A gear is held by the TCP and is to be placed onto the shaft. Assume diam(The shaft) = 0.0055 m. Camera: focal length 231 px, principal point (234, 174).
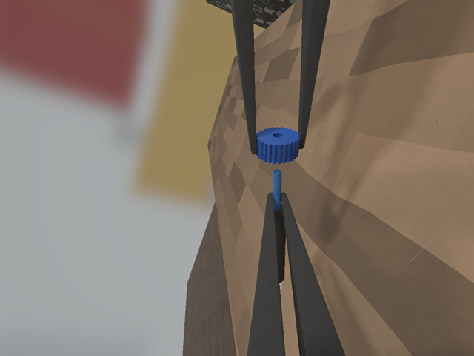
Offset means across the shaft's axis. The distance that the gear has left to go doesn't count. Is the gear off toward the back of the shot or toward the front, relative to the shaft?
Toward the back
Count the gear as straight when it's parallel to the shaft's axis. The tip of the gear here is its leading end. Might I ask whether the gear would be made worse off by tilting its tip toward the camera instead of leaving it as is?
No
